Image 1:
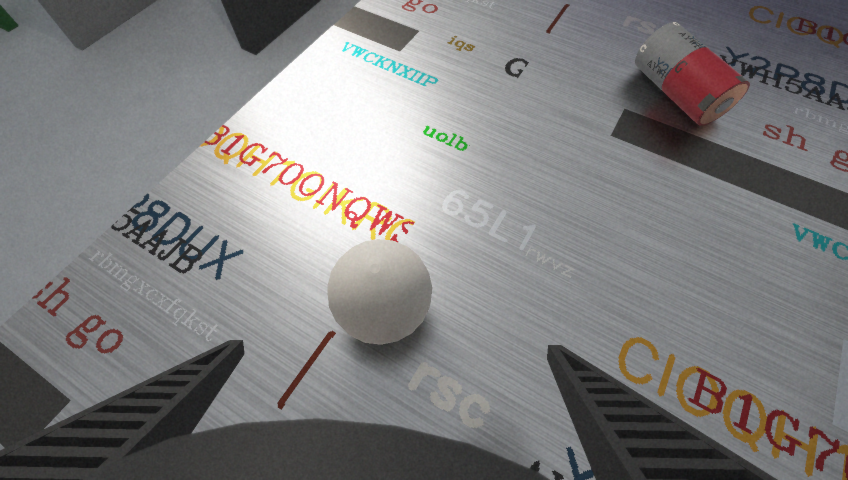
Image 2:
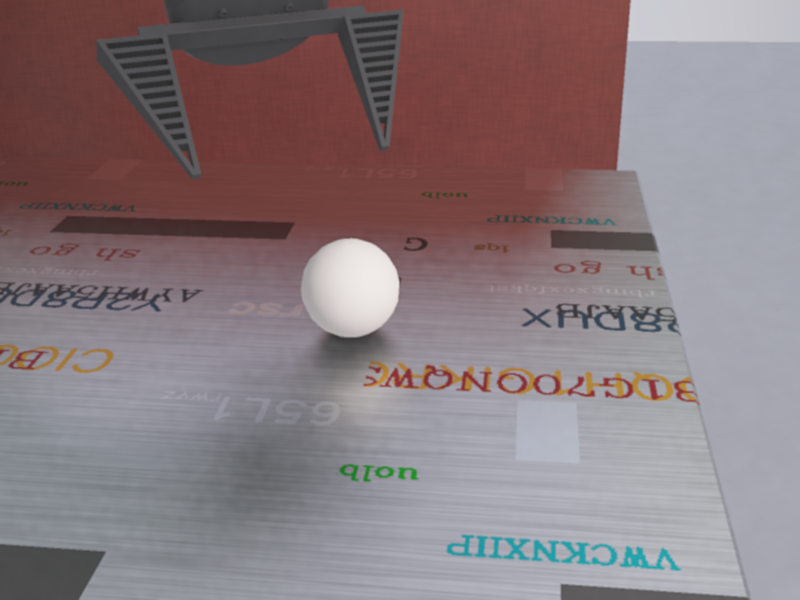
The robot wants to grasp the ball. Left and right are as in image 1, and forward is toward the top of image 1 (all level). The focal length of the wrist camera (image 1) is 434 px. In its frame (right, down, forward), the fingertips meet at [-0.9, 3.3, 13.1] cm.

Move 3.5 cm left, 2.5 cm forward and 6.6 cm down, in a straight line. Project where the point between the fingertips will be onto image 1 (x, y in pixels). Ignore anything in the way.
[330, 334]

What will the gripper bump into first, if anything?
Nothing
